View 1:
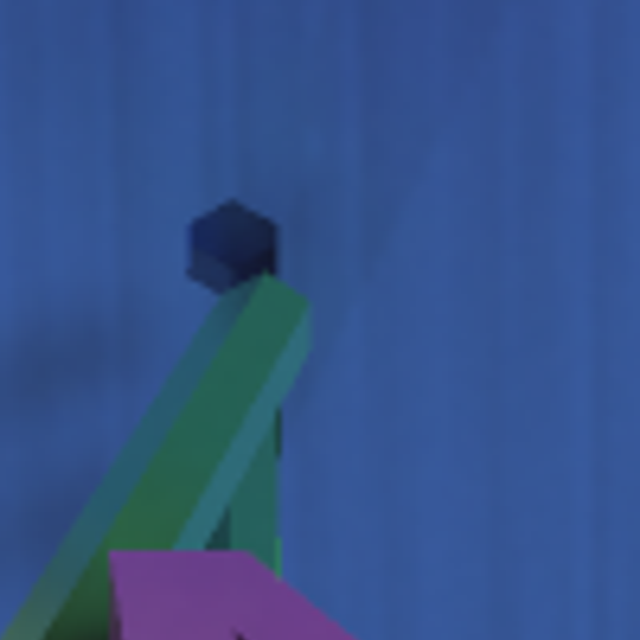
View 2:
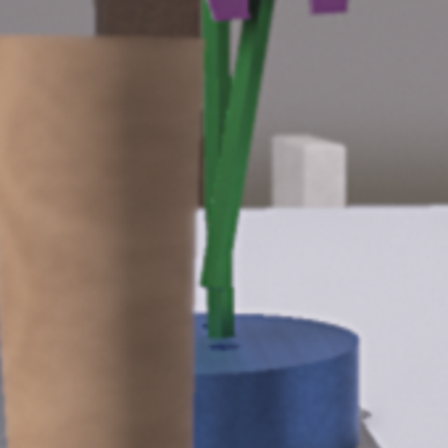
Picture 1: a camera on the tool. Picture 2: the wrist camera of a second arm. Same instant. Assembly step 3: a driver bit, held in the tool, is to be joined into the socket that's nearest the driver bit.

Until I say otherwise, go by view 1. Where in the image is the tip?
[266, 320]

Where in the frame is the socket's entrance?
[232, 250]

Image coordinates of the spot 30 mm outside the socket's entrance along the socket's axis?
[223, 495]

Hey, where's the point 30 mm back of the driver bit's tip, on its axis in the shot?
[101, 601]

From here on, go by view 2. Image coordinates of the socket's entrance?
[225, 346]

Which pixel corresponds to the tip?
[212, 288]

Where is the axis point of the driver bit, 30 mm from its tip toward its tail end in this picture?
[250, 57]

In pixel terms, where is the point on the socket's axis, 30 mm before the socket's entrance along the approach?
[221, 114]

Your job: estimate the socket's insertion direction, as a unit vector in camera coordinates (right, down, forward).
[-0.01, 0.99, 0.15]

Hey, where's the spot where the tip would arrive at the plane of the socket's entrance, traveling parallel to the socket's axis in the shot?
[213, 346]

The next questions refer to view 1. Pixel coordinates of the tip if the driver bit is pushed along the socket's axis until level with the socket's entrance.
[266, 266]

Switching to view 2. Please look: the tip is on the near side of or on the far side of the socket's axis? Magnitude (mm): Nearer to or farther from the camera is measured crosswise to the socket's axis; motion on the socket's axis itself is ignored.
Far side, 1 mm

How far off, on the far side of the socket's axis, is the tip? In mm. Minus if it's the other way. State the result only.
1

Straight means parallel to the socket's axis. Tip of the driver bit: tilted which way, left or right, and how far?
10° to the left

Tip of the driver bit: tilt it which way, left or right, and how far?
10° to the right

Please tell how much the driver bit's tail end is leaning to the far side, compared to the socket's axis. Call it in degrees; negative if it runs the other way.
1

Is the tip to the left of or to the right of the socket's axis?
Left

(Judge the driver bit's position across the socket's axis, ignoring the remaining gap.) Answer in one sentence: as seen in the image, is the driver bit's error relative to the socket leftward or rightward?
Its error is leftward.

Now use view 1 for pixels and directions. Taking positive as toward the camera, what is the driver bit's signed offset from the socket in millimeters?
-1 mm

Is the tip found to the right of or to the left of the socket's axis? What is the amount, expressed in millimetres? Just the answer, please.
Right, 1 mm

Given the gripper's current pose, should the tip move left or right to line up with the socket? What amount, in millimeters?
Left, 1 mm
